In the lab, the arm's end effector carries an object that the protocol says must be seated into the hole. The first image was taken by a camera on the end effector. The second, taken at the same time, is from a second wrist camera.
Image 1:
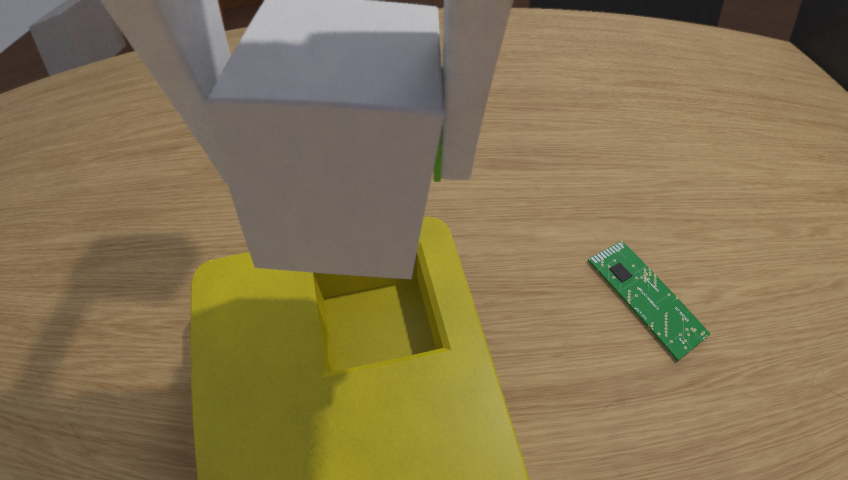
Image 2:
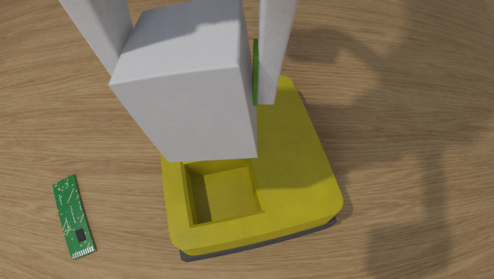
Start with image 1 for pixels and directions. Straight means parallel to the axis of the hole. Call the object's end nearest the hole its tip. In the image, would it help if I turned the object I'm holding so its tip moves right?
Yes
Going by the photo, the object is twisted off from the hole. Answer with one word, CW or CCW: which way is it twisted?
CW
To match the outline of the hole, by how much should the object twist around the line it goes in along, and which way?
Anticlockwise, 13°.
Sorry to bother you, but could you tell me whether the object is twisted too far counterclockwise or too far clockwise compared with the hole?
Clockwise
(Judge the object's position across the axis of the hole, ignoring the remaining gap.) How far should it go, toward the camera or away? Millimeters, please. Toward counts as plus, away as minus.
-3 mm
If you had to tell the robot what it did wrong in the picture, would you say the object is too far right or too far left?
I'd say it's too far left.
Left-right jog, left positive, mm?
-3 mm
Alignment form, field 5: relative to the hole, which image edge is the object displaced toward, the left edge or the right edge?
Left edge
